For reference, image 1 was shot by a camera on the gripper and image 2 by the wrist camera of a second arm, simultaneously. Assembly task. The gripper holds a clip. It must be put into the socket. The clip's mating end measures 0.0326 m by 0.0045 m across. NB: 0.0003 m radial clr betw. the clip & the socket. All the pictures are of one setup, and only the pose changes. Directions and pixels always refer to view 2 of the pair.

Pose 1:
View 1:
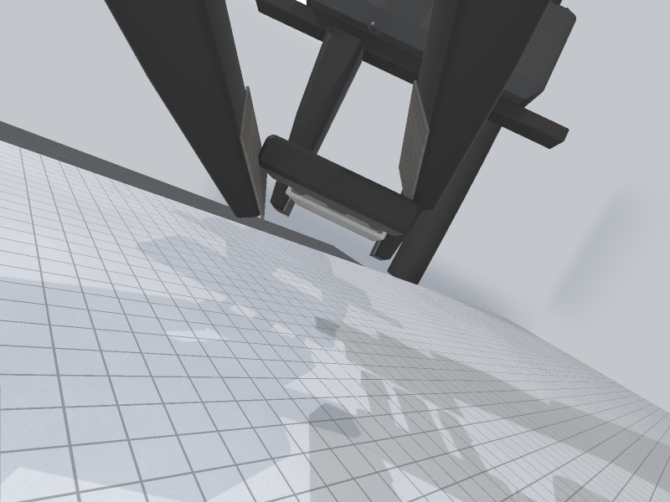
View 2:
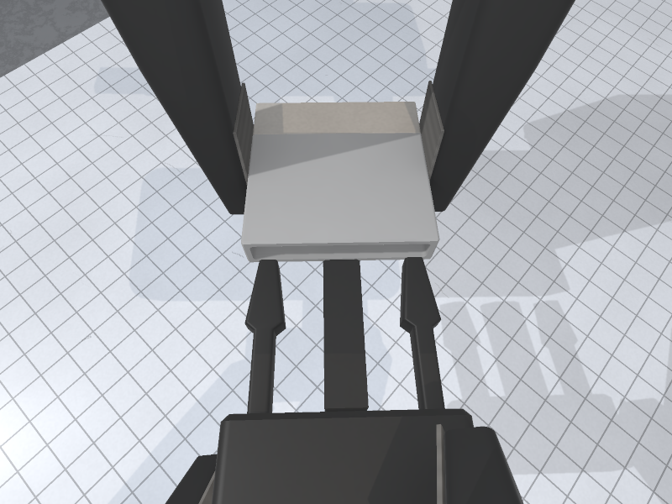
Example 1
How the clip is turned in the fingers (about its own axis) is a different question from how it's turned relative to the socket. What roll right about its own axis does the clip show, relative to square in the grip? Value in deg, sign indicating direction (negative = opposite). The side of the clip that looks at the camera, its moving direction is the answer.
27.9
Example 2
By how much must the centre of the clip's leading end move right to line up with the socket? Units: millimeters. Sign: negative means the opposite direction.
0
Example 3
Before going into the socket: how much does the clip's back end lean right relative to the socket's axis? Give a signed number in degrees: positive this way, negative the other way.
0.0
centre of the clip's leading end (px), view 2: (341, 264)

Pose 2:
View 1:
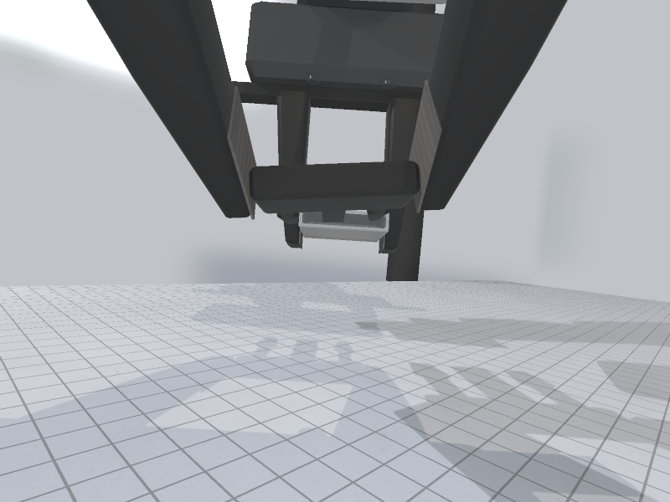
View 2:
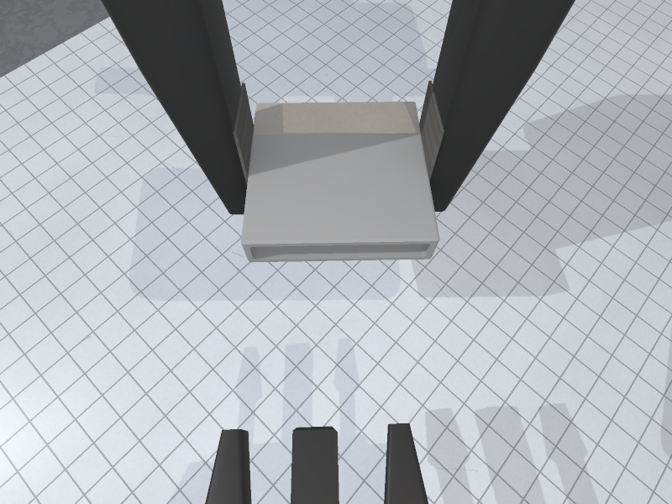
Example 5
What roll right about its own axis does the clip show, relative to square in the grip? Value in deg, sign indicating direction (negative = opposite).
0.0
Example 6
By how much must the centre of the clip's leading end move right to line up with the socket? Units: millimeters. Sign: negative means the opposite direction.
5
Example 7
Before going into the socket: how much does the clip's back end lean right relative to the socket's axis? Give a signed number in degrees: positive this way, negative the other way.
0.0
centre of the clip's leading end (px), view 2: (315, 427)

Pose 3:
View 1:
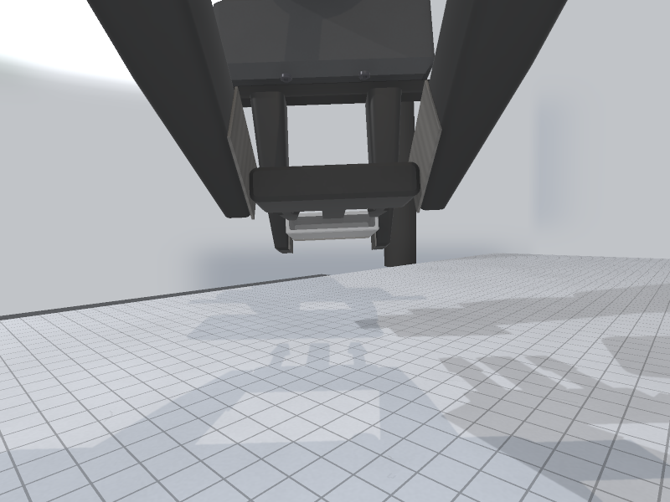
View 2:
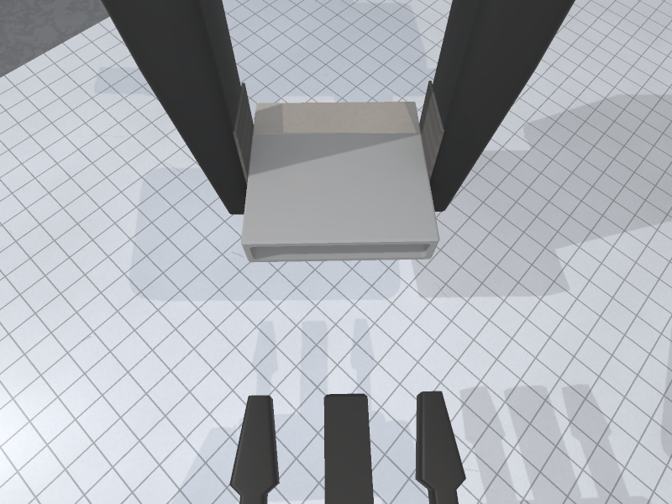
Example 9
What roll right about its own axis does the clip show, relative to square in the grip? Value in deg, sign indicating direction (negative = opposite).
0.0
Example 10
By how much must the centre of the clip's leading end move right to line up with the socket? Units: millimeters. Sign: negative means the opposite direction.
0
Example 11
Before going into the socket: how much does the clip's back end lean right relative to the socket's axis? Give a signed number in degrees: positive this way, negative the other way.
0.0
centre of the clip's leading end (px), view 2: (345, 395)

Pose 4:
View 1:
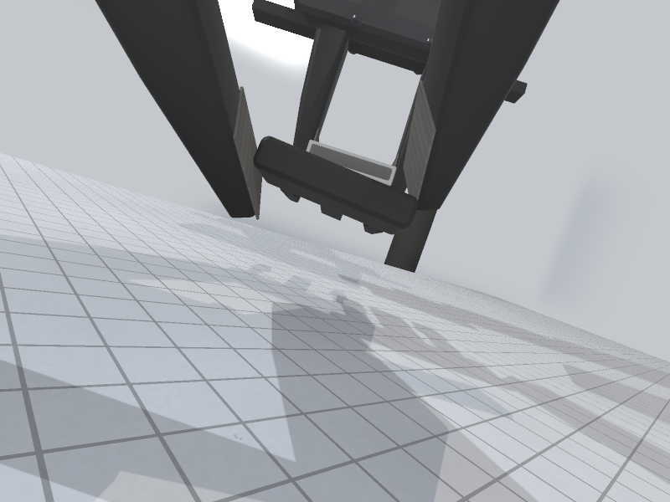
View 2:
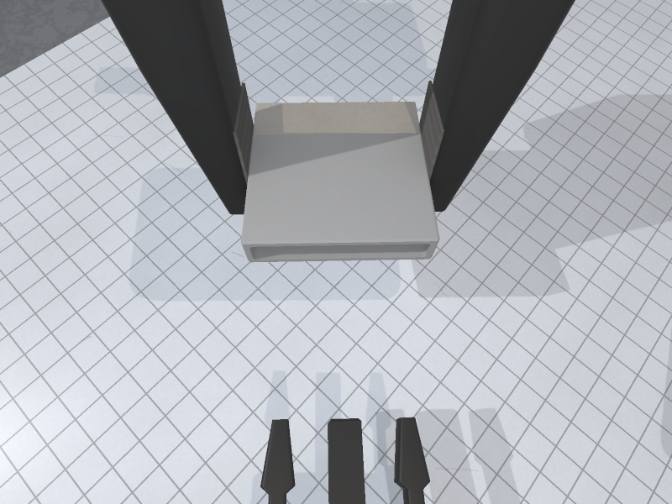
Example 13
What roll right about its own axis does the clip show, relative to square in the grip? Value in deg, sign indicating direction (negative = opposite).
25.3
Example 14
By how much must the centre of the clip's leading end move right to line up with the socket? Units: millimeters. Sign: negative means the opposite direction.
0
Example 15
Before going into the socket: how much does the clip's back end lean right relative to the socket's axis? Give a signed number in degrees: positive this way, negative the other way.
0.1
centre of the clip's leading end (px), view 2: (344, 419)

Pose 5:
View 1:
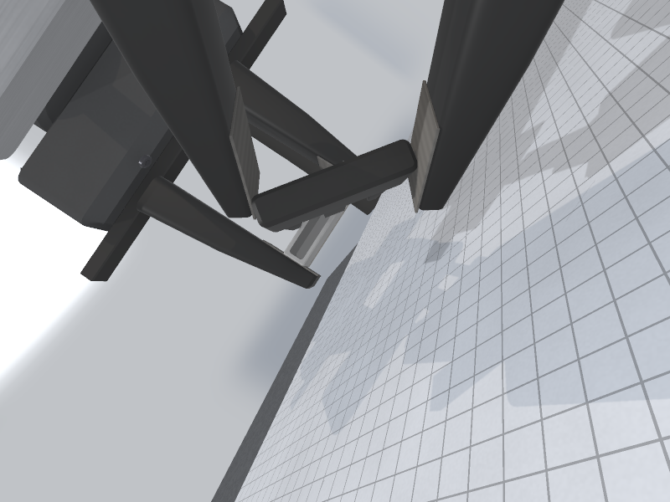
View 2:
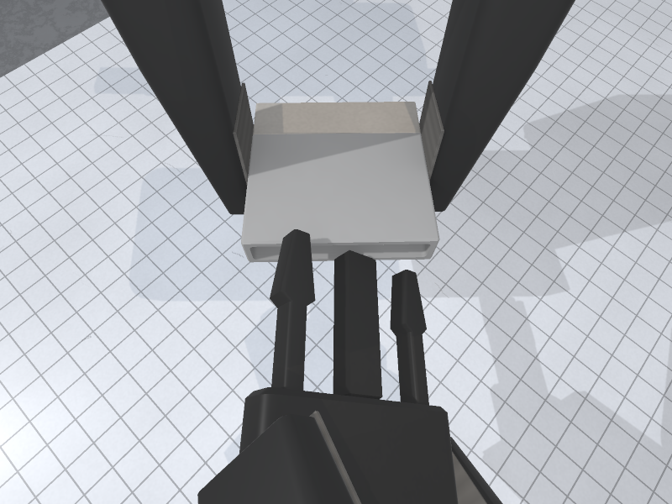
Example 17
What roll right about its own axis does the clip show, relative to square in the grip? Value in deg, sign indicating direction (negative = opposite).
-18.9
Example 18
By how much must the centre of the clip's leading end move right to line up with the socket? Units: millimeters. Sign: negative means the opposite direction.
-3
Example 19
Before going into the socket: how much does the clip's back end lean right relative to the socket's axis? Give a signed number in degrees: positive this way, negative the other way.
-1.7
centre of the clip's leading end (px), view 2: (355, 257)

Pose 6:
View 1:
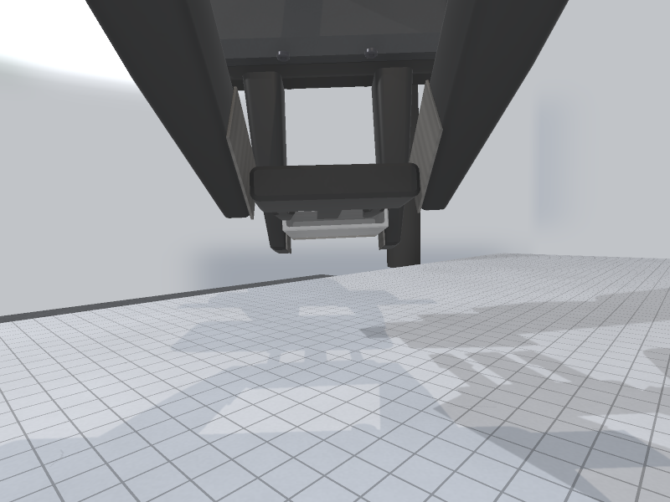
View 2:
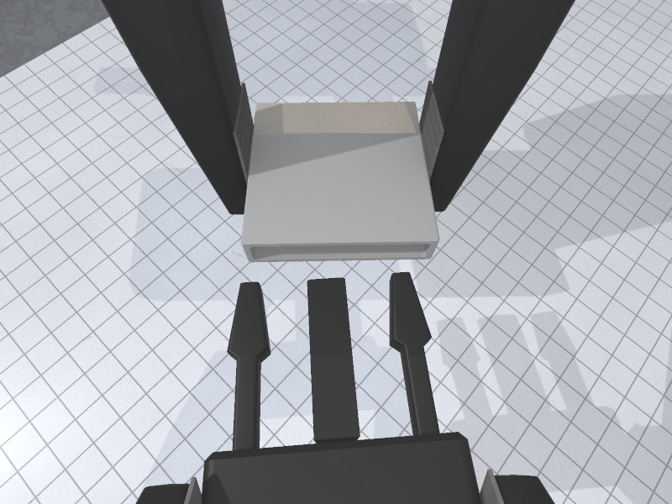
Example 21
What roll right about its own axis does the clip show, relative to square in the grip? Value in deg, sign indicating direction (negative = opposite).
0.0
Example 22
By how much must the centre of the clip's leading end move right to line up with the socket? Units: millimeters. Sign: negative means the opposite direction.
3
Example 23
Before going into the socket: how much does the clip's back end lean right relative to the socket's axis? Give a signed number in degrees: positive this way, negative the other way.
3.0
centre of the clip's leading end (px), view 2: (326, 282)
